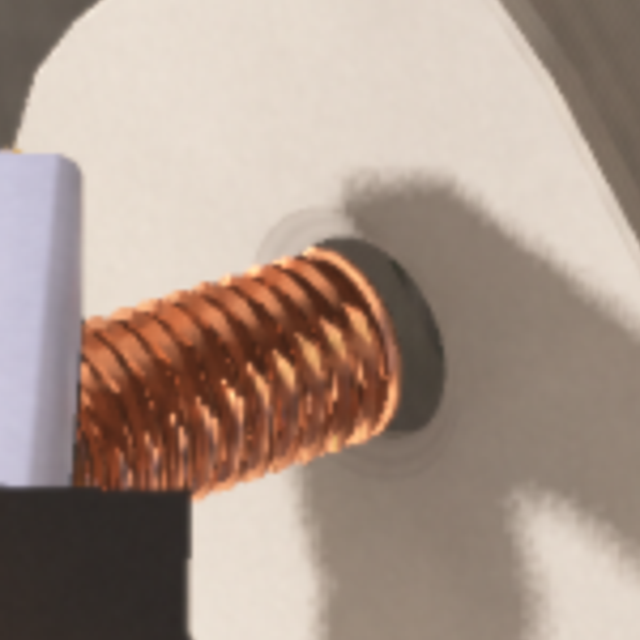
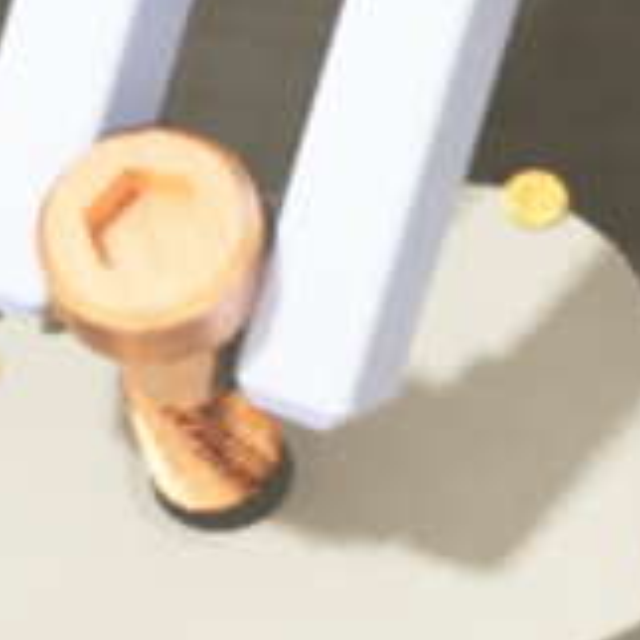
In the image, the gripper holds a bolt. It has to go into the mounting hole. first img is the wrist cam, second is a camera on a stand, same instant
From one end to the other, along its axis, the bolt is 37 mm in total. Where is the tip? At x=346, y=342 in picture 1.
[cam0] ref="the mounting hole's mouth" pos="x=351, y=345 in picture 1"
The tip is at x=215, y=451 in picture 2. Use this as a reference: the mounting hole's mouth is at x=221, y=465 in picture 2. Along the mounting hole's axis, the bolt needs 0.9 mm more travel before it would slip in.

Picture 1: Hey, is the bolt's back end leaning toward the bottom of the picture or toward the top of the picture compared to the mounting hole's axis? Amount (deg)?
6° up
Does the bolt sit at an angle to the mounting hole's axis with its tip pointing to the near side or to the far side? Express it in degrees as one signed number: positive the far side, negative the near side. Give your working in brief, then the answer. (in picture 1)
If it were straight, the bolt would be seen about 50° from end-on
It's seen about 57° from end-on
Its back end leans 57 - 50 = 7° to the far side, so its tip points to the near side
=> -7
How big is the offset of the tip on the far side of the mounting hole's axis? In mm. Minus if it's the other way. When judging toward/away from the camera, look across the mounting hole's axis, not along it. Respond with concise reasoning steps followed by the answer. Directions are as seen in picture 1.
Picture 1: tip at x=346, y=342, mounting hole at x=351, y=345
Picture 2: tip at x=215, y=451, mounting hole at x=221, y=465
Let g be the gap along the axis, d the offset away from picture 1's camera, and s the offset downward in picture 1
s ≈ -0.3 mm
In picture 1 it looks 0.2 mm out along the axis: 0.77 g + 0.64 d = 0.2
In picture 2 it looks 1.1 mm out along the axis: 0.55 g - 0.82 d + 0.14 s = 1.1
Solving: g = 0.9 mm, d = -0.8 mm
=> -0.8
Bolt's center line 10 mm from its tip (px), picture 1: x=178, y=398
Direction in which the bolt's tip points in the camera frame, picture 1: [0.84, -0.30, 0.46]
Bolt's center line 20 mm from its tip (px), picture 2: x=179, y=333
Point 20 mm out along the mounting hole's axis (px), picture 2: x=207, y=311
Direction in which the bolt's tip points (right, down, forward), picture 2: [0.02, 0.53, 0.85]
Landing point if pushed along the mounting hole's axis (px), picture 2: x=215, y=457
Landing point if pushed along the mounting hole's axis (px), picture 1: x=359, y=335
